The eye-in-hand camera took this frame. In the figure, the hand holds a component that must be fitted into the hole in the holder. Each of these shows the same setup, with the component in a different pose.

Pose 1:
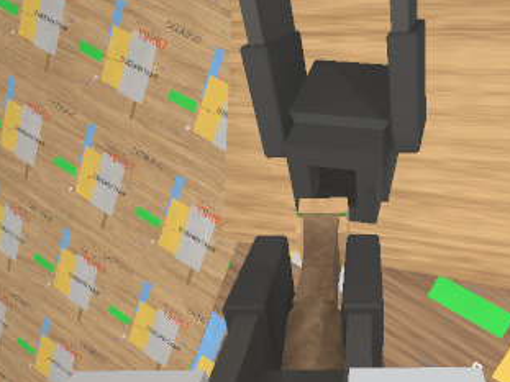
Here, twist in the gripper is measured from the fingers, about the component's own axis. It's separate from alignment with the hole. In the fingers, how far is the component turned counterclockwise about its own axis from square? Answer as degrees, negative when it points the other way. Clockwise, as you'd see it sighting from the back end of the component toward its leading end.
0.0
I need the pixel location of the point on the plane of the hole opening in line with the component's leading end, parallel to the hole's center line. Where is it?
(333, 192)

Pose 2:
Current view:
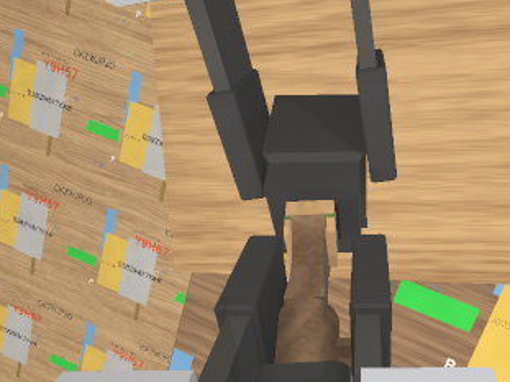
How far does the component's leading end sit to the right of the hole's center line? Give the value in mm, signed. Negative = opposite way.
-0.9
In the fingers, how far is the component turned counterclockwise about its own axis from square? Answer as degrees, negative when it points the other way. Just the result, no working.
+0.1
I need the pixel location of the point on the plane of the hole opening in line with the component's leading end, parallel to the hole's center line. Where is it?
(313, 216)

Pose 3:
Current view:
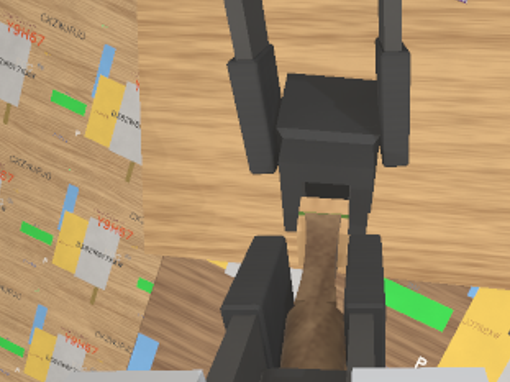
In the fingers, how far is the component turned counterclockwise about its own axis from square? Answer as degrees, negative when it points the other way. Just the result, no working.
-5.7
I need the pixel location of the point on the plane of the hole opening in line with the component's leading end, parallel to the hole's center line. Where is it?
(325, 202)

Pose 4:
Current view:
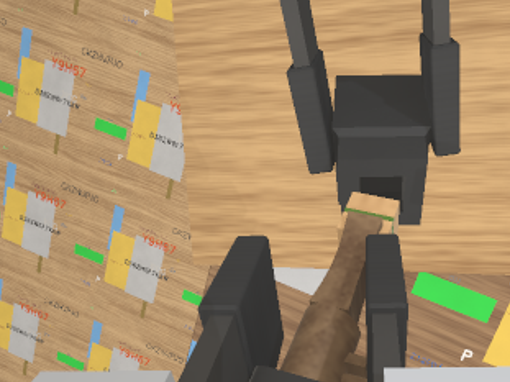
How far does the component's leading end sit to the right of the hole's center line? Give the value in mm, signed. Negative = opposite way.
-1.4
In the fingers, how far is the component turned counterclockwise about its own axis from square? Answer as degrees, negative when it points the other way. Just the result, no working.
+0.8
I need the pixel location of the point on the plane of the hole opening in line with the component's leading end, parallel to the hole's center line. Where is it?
(375, 181)

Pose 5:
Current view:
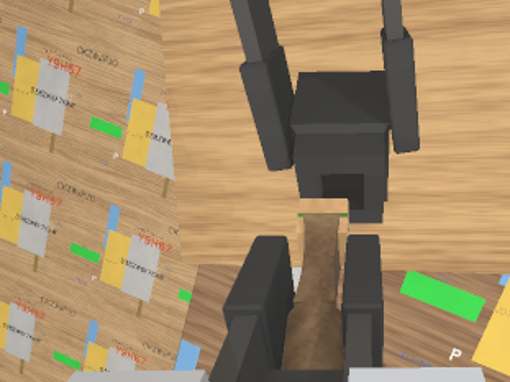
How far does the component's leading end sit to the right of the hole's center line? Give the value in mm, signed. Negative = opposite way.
-3.3
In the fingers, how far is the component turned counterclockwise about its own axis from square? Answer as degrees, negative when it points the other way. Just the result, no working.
-0.9
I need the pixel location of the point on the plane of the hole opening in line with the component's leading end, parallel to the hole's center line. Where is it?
(327, 189)

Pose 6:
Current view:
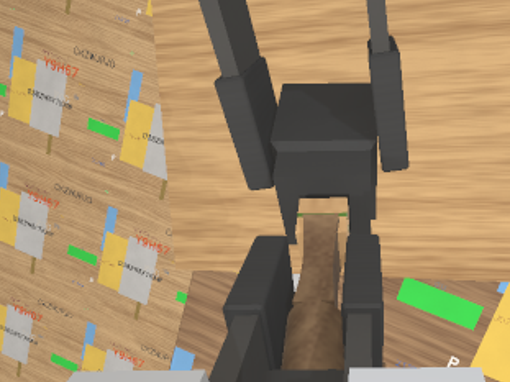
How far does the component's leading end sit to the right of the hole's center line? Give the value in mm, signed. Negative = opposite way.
0.0
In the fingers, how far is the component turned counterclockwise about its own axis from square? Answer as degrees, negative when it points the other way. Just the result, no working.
0.0
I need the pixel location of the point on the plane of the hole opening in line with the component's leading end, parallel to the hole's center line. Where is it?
(326, 213)

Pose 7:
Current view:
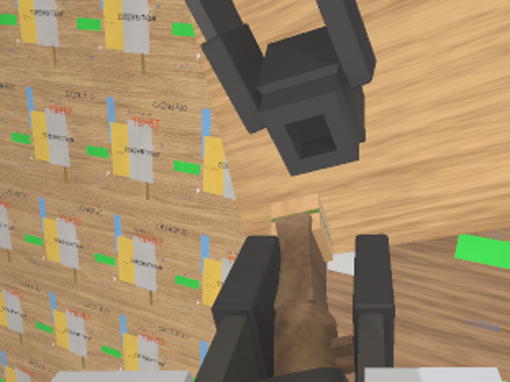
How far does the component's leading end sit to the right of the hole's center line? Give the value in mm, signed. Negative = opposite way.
-0.1
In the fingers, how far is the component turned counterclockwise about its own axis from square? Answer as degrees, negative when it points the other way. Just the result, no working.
+10.0
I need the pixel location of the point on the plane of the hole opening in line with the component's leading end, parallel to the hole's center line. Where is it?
(310, 137)

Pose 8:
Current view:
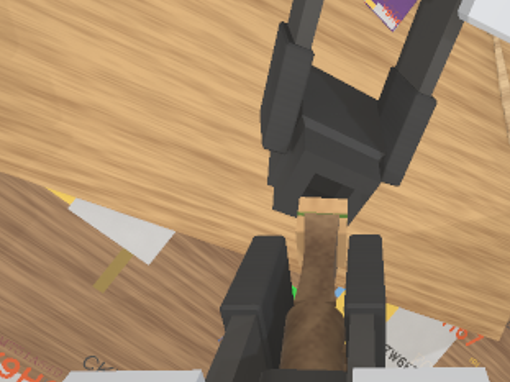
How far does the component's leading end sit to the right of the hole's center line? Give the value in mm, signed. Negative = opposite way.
-0.4
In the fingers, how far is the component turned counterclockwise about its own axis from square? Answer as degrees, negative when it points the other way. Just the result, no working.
-4.7
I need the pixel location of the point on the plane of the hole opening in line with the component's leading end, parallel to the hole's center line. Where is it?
(323, 179)
